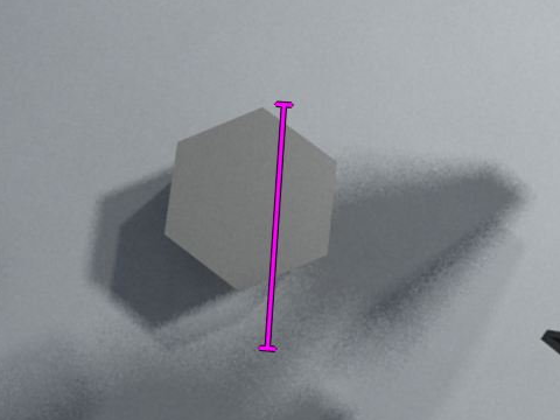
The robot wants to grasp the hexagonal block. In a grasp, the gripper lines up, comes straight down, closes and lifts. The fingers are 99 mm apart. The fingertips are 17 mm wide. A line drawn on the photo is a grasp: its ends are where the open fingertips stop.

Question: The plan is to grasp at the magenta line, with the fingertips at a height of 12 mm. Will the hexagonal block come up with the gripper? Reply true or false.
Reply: true
